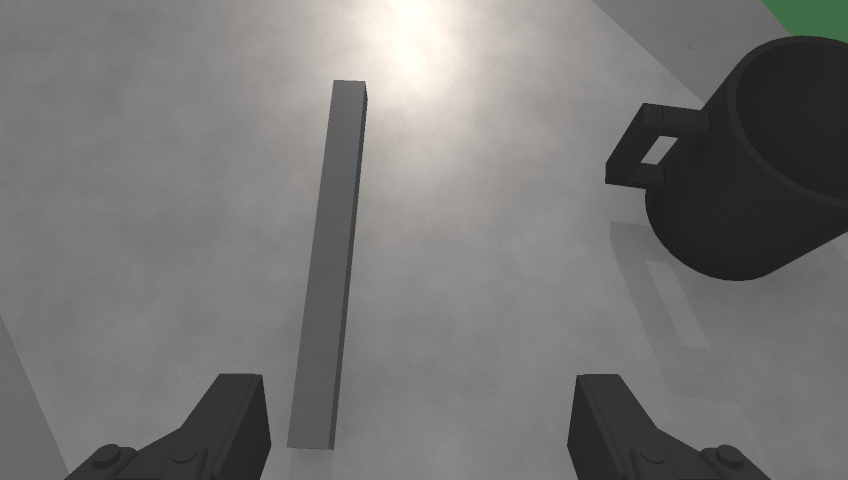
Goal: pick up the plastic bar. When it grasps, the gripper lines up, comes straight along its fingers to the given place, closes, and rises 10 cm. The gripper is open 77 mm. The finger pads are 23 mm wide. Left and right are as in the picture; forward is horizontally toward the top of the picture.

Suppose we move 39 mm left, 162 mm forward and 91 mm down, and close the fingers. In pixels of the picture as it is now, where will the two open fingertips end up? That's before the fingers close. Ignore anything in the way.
(271, 101) and (419, 102)

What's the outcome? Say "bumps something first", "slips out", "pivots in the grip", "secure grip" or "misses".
misses

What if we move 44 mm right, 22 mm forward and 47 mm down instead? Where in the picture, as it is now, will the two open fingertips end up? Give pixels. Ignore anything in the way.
(436, 356) and (656, 356)
